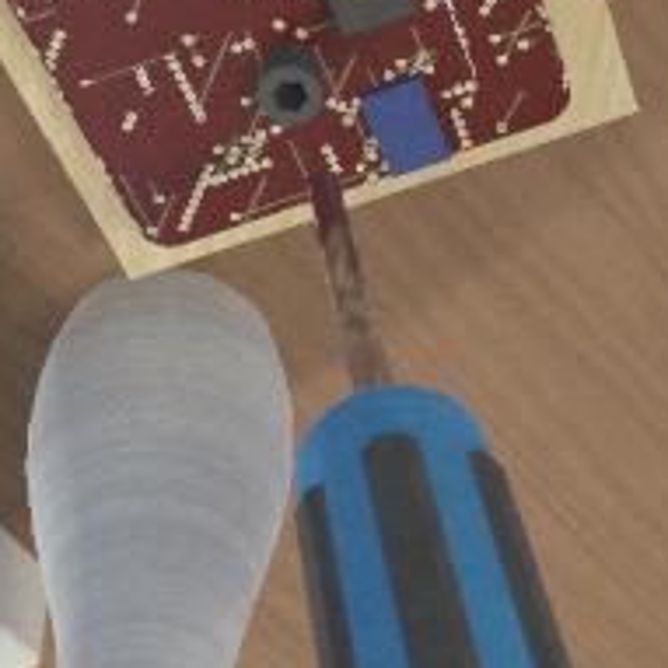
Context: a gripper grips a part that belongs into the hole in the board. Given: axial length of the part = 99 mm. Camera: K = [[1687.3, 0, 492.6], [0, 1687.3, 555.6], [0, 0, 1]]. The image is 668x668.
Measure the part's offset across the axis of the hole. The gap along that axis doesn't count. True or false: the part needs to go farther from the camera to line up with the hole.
False
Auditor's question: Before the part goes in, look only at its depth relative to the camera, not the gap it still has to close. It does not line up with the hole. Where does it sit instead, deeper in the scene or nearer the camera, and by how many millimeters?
Deeper in the scene, 2 mm
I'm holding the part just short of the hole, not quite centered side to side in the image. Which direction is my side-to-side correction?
Leftward.
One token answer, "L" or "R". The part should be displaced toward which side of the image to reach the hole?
L
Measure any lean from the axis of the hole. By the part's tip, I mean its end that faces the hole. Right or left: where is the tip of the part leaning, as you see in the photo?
left
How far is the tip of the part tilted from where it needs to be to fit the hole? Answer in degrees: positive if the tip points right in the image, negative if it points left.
-5°
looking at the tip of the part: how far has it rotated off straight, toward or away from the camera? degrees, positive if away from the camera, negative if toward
+8°
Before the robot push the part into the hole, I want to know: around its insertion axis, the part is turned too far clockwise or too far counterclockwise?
Too far clockwise
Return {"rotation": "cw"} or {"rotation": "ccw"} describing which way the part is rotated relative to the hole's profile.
{"rotation": "cw"}
